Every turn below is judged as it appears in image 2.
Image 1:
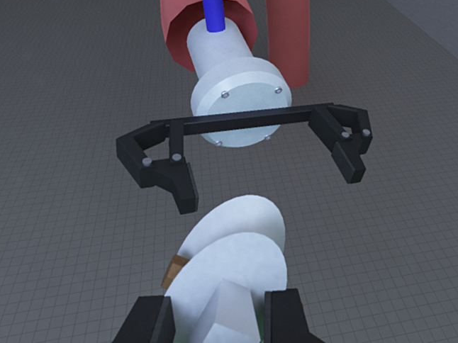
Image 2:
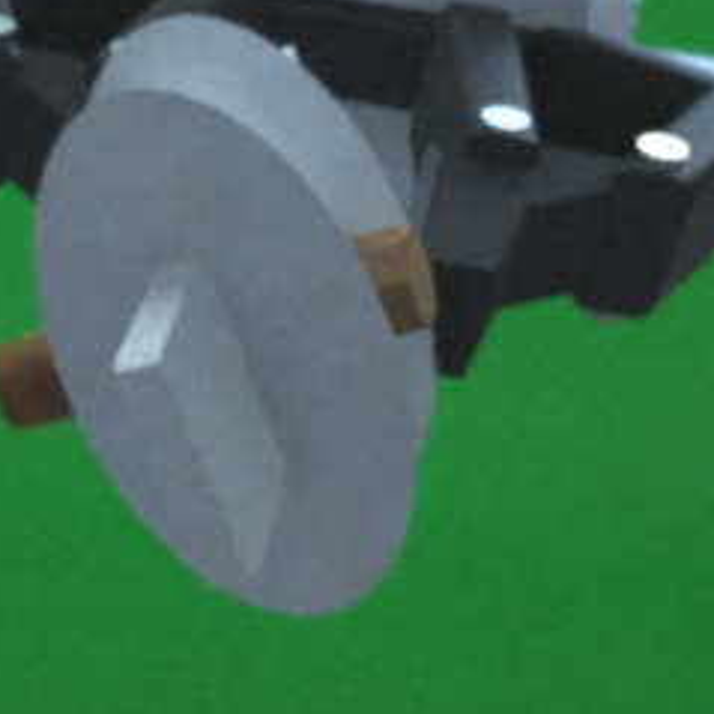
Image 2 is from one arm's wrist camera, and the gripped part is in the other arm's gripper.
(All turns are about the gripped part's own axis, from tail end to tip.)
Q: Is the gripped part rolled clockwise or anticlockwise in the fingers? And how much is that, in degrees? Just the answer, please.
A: 30° anticlockwise
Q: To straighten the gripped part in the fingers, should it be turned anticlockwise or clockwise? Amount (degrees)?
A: 30° clockwise
